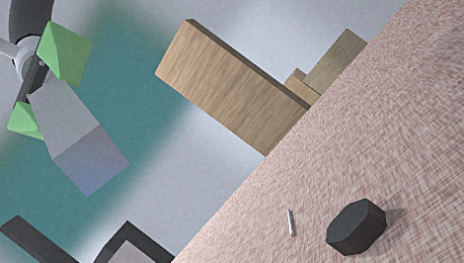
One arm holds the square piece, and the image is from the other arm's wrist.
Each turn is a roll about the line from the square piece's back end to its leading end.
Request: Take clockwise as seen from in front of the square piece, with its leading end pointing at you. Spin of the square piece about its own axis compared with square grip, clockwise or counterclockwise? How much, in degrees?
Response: Clockwise, 30.5 deg

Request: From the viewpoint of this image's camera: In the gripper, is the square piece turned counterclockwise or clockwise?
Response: Clockwise

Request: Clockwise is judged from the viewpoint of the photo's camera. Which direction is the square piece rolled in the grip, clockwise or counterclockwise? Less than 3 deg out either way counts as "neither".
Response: Clockwise

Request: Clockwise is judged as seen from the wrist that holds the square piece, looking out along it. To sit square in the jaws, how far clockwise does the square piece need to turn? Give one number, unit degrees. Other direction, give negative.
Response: 30.5
